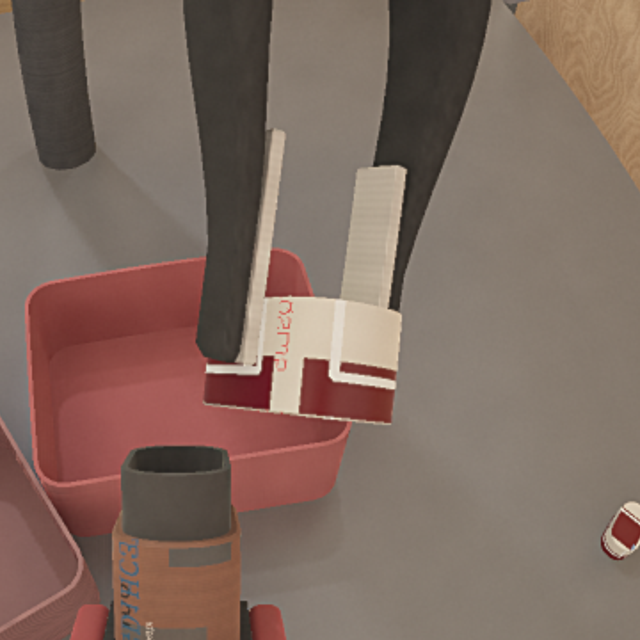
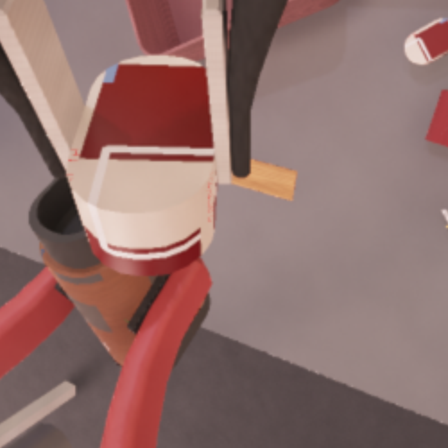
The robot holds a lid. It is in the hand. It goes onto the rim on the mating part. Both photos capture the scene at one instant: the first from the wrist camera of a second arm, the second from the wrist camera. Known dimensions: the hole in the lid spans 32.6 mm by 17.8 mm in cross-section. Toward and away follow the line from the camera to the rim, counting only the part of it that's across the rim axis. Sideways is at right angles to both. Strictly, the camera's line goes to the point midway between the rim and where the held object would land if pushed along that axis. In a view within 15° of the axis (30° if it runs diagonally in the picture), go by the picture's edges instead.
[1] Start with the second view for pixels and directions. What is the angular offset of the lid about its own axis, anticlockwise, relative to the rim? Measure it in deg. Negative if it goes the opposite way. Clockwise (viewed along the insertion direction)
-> 28
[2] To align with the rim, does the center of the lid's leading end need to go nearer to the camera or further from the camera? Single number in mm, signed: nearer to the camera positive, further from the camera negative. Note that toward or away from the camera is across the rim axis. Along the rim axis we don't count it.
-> -15.9
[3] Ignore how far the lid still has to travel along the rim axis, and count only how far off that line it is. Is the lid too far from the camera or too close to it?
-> Too close to the camera, by 15.9 mm.
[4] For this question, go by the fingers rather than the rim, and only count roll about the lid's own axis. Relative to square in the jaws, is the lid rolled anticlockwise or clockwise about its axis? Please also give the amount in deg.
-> 0 degrees
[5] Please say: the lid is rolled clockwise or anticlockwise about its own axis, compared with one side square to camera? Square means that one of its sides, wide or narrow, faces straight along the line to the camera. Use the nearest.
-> clockwise
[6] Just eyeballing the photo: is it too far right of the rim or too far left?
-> It's too far right.
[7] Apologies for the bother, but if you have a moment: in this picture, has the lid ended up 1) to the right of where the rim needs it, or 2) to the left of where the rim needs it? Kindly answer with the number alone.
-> 1
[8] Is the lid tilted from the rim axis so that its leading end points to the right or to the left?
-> left
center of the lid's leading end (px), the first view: [292, 413]
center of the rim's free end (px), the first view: [177, 458]
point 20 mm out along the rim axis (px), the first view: [176, 338]
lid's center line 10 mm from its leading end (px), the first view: [298, 353]
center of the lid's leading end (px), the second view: [158, 190]
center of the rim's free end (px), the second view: [95, 180]
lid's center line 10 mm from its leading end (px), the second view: [152, 153]
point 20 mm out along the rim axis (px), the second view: [62, 111]
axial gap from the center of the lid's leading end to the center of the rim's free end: 7.6 mm
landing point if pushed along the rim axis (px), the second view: [166, 213]
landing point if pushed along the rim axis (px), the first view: [291, 459]
